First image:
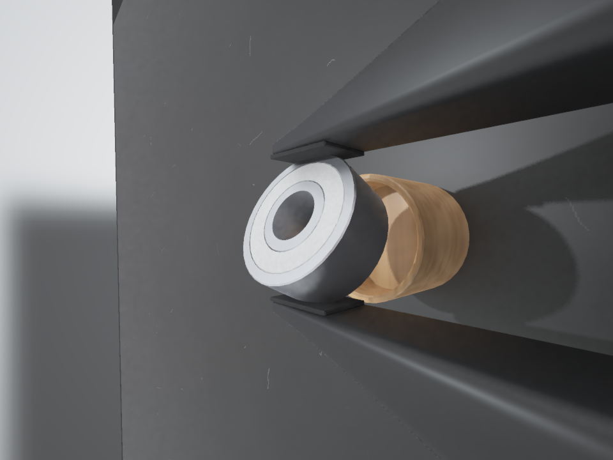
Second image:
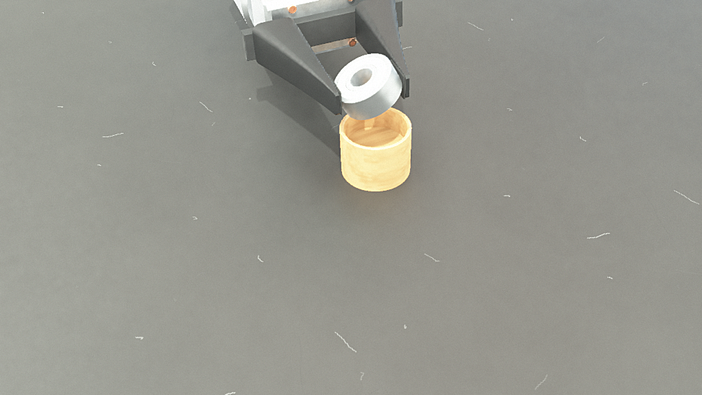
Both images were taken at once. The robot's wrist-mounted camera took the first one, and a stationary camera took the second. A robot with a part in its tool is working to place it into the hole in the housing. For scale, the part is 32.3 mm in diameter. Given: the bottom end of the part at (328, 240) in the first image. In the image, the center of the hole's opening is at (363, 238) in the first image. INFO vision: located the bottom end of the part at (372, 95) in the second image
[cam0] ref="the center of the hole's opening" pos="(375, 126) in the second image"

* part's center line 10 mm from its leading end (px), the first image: (302, 221)
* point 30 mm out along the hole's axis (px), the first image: (280, 241)
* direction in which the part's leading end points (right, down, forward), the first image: [0.63, 0.44, 0.64]
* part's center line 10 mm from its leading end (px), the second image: (364, 82)
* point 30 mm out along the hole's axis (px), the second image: (375, 77)
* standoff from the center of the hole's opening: 17.6 mm
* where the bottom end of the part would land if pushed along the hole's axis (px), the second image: (373, 123)
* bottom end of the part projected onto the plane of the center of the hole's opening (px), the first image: (371, 238)
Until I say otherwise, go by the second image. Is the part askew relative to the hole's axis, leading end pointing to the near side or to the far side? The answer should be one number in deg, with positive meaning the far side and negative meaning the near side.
8
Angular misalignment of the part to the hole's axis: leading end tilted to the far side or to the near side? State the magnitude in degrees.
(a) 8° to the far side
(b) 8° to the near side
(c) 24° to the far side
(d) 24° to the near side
a
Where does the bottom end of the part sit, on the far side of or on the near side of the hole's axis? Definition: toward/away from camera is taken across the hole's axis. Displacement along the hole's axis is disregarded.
far side
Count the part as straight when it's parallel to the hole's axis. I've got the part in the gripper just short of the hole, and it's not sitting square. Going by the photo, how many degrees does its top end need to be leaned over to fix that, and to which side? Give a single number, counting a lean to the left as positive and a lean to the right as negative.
-25°
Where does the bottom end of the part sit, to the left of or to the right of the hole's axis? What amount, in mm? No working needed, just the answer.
left, 1.2 mm
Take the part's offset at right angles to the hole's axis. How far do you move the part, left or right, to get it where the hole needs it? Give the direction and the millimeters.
1.2 mm right
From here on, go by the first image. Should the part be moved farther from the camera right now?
Yes
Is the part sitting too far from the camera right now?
No
